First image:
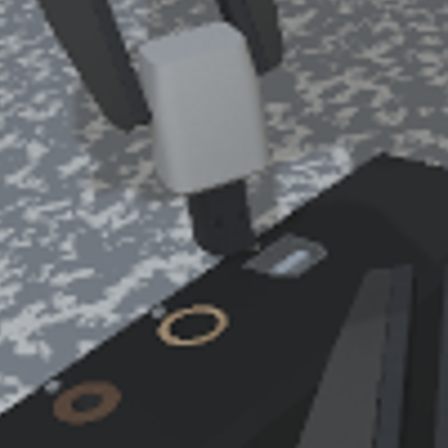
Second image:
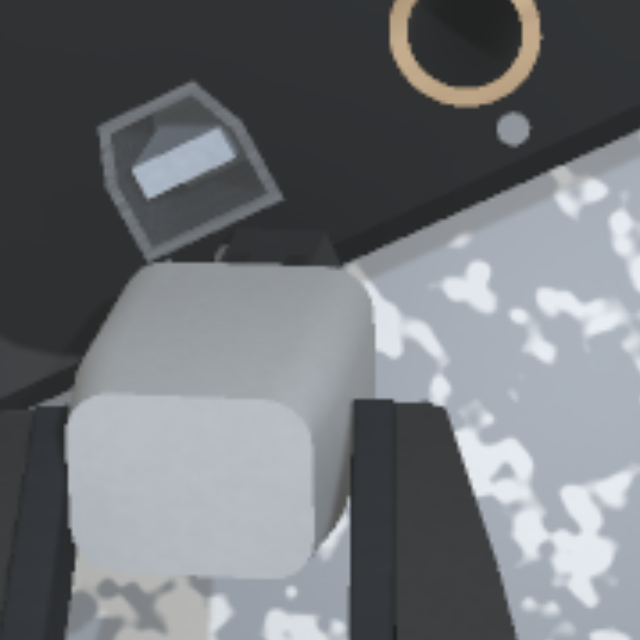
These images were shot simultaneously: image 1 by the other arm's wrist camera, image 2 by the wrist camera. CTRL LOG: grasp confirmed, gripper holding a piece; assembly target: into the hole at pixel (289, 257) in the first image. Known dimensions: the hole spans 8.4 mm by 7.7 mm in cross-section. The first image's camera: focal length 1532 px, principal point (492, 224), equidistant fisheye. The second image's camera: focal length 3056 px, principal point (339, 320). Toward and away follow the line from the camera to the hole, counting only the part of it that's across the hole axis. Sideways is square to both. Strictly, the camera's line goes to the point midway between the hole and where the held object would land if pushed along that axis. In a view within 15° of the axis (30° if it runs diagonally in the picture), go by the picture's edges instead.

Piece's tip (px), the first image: (228, 243)
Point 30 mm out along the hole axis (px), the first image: (256, 63)
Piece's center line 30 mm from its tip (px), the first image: (192, 51)
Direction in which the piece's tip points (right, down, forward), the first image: [0.08, 0.87, 0.48]
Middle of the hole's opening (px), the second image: (180, 167)
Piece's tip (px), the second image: (283, 283)
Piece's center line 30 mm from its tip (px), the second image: (194, 477)
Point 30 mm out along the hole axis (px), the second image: (75, 341)
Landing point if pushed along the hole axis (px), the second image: (286, 276)
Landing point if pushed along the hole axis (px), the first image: (229, 251)
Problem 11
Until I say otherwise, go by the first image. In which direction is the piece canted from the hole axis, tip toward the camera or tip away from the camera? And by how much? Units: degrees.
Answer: 0°
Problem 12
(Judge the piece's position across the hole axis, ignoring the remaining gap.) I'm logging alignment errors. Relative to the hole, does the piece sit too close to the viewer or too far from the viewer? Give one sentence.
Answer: It sits too far from the viewer.
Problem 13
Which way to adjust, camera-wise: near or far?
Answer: Near.
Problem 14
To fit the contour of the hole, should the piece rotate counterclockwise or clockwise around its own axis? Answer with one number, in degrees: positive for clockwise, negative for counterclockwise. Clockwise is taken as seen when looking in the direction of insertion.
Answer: -27
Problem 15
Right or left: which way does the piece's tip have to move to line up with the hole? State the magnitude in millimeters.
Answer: Right, 8.3 mm
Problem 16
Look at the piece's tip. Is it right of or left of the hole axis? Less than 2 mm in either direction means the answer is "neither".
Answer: Left
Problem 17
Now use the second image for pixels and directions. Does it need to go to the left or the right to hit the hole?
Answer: left
